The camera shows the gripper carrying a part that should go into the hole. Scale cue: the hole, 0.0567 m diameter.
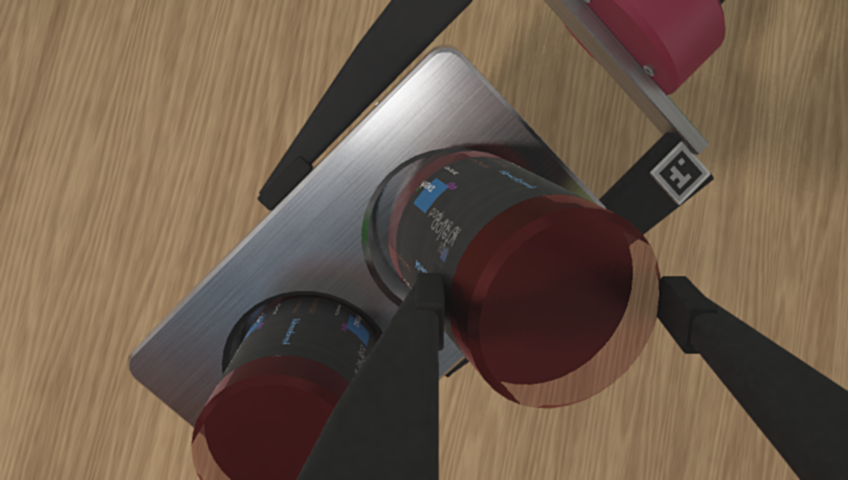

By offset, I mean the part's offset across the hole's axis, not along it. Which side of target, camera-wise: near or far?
Near.

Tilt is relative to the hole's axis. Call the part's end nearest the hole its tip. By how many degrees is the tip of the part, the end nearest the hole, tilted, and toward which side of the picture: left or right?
18.6° to the left

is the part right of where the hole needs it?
yes

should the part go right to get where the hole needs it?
no

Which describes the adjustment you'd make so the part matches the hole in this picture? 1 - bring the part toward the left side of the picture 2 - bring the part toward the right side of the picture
1

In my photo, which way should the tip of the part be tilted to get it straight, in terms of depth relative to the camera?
Away from the camera

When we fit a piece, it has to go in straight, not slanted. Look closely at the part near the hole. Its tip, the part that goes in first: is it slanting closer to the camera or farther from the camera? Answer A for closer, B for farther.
A
